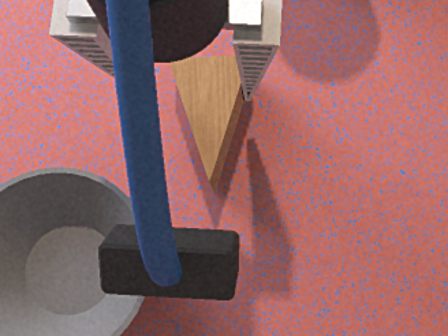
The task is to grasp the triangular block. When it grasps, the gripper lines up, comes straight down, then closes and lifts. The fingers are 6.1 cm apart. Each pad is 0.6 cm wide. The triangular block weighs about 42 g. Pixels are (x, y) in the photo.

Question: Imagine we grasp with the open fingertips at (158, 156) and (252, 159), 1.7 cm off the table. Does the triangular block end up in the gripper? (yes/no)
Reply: yes
